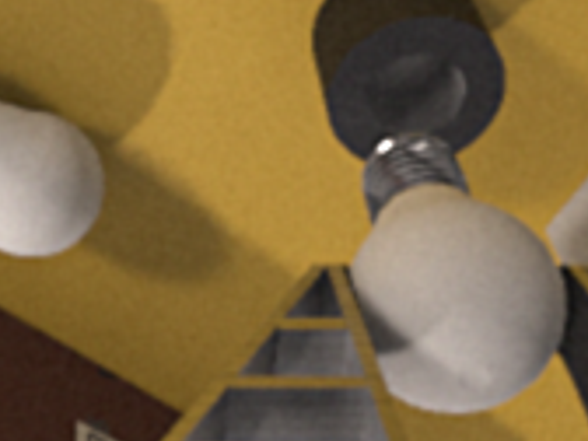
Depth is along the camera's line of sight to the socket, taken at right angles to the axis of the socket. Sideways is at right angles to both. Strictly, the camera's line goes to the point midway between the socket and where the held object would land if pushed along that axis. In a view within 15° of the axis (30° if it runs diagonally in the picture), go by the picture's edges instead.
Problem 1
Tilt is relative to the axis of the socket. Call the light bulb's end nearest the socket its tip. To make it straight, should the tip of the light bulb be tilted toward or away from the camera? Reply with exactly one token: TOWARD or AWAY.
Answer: TOWARD
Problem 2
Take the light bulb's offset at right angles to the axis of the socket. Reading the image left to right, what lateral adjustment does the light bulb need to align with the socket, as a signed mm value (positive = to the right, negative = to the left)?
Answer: +4.4 mm
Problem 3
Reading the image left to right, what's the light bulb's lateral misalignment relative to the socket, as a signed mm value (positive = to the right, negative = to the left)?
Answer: -4.4 mm
